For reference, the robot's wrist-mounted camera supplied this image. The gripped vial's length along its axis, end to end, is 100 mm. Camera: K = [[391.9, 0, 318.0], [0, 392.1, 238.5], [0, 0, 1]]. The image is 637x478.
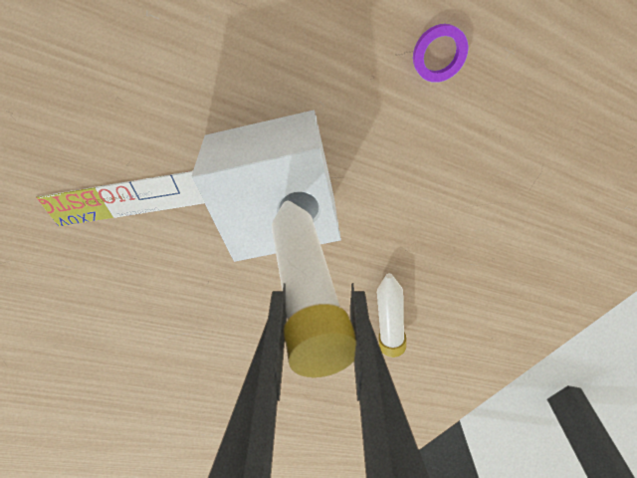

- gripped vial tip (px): (287, 204)
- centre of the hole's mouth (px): (299, 209)
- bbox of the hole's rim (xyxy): [279, 193, 319, 225]
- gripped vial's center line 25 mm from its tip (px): (294, 231)
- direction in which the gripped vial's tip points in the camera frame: [-0.19, -0.61, 0.77]

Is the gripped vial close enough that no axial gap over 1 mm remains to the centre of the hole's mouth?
yes
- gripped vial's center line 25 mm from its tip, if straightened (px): (287, 234)
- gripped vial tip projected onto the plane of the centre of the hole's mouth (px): (287, 203)

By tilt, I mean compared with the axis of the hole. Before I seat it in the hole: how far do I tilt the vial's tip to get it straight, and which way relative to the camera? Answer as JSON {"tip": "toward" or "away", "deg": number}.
{"tip": "toward", "deg": 3}

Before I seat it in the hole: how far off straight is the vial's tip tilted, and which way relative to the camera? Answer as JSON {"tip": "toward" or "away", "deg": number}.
{"tip": "away", "deg": 3}

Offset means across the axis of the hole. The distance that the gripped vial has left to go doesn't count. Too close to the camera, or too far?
Too close.

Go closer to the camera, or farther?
Farther.

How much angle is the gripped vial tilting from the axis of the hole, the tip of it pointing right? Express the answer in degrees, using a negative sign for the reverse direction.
-7
